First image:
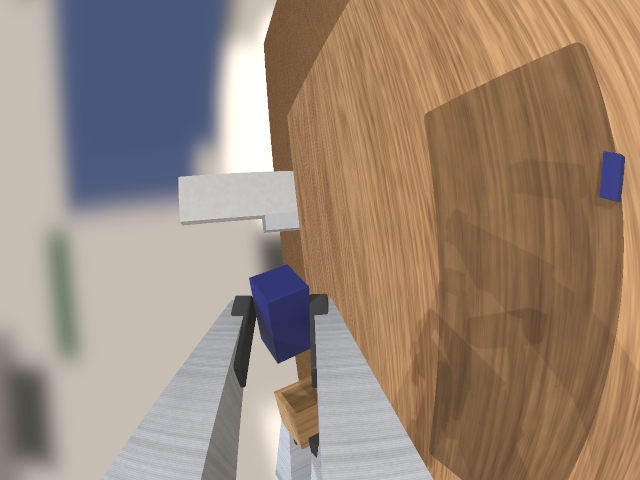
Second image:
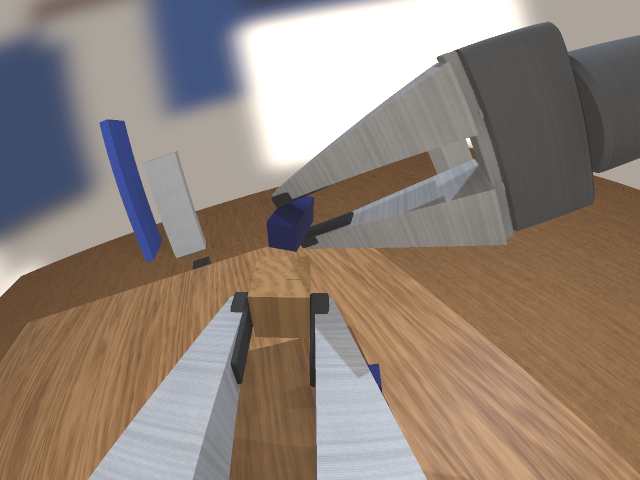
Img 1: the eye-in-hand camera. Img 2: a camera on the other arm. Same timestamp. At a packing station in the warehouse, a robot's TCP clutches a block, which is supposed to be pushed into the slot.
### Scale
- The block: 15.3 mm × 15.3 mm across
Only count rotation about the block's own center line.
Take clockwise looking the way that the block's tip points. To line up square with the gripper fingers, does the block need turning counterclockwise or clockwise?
Clockwise

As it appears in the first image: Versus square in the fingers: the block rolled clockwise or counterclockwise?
Counterclockwise

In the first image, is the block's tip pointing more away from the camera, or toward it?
Away

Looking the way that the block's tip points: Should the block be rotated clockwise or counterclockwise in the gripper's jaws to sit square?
Clockwise
